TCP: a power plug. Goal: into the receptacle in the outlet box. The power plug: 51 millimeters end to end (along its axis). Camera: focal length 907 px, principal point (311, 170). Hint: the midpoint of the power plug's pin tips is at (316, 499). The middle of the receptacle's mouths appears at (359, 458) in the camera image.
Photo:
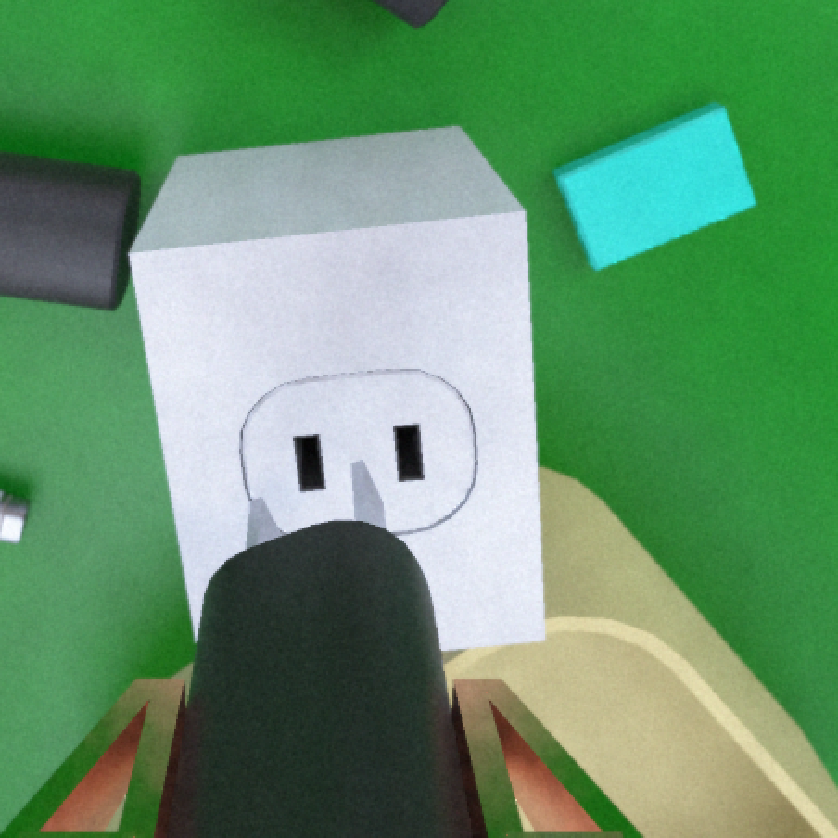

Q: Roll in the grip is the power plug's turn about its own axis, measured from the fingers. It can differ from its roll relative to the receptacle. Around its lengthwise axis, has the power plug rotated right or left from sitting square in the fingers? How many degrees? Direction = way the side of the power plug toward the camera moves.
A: left, 23 degrees
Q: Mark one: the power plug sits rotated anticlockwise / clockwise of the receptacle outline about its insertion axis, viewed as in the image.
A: anticlockwise
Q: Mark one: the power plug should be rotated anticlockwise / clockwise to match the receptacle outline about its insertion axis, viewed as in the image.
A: clockwise
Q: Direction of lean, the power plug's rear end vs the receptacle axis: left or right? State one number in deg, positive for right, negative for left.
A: -1
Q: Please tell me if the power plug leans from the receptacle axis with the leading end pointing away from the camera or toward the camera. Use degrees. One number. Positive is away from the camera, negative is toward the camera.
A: -1
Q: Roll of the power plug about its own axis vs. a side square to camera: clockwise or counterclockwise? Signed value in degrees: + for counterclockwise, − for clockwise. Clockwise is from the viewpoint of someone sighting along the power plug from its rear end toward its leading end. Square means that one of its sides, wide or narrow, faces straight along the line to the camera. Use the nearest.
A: 23
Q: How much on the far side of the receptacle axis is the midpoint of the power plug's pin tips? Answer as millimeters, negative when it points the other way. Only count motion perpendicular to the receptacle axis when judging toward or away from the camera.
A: -1.1
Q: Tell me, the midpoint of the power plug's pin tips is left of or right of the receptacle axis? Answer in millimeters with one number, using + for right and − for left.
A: -5.5
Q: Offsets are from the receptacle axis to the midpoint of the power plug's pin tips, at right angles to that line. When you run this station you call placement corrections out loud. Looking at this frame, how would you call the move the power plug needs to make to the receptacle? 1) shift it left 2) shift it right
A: 2
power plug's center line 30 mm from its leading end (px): (318, 723)
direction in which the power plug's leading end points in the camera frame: [0.00, -0.29, 0.96]
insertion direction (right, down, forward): [-0.01, -0.27, 0.96]
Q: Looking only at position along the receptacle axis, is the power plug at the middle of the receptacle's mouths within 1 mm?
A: no
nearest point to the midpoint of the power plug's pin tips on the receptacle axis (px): (364, 504)
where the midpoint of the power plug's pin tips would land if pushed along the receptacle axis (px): (315, 453)
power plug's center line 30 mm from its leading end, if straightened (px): (323, 717)
